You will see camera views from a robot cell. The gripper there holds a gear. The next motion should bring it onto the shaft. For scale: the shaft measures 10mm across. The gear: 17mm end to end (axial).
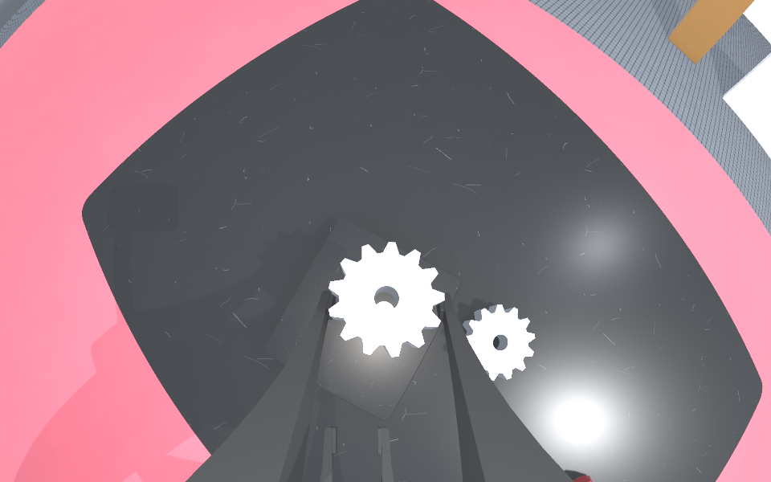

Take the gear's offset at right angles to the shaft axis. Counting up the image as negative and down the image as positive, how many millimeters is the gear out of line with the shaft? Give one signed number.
-3.4 mm
